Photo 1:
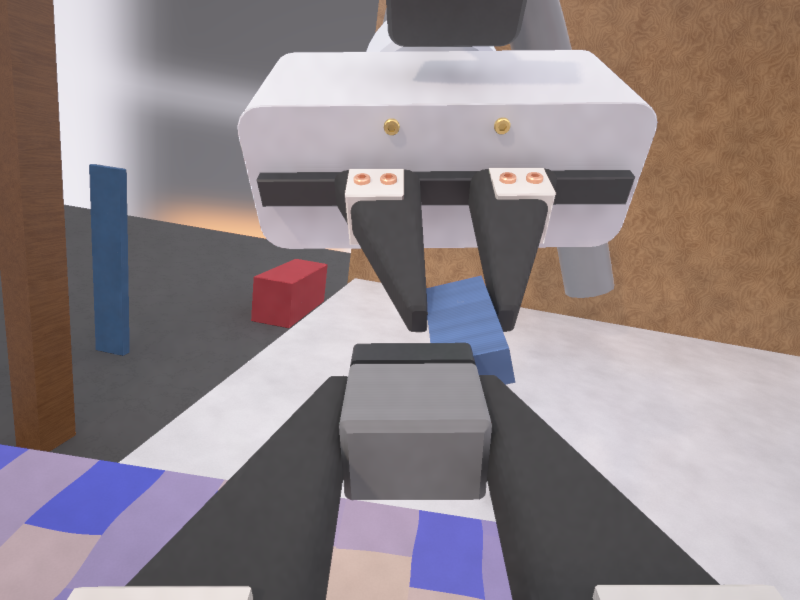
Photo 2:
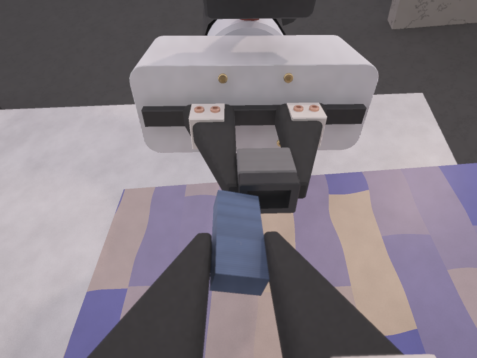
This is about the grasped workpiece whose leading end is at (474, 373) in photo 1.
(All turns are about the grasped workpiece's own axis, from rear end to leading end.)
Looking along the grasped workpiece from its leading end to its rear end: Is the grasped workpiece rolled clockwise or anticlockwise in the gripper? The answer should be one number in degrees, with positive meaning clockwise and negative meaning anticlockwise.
-14

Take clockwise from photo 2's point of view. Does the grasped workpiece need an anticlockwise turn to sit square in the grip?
Yes

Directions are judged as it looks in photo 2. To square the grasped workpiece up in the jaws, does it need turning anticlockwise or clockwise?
Anticlockwise

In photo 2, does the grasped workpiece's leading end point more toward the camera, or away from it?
Away

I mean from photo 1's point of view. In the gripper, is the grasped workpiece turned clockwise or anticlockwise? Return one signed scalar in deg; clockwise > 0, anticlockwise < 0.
-14
